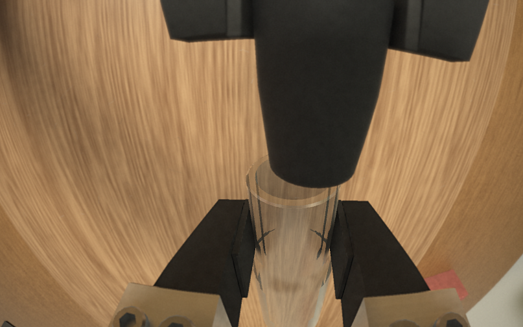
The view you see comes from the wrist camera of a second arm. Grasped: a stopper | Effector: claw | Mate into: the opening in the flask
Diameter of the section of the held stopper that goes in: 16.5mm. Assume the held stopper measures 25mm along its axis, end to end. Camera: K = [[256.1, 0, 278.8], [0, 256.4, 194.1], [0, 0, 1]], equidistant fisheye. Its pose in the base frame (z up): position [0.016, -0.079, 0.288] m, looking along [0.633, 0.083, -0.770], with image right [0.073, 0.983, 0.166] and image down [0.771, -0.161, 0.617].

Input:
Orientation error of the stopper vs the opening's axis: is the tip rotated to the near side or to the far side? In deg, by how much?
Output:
2° to the near side
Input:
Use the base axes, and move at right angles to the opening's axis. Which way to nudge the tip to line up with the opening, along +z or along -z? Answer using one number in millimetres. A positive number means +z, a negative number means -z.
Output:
-11.5
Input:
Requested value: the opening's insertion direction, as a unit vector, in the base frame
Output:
[1.00, -0.04, -0.03]
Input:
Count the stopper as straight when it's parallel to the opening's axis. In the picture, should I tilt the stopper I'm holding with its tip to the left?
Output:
No
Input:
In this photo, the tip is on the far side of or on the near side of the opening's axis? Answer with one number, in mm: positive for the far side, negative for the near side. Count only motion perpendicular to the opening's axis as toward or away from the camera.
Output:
-11.0
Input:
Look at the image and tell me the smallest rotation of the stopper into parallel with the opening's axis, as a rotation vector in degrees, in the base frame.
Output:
[0, 1, 2]
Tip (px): (312, 161)
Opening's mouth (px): (293, 173)
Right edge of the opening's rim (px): (332, 175)
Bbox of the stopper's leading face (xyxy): [269, 142, 355, 188]
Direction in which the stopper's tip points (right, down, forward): [0.00, 0.77, 0.63]
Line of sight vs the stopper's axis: 58°
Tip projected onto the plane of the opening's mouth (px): (309, 209)
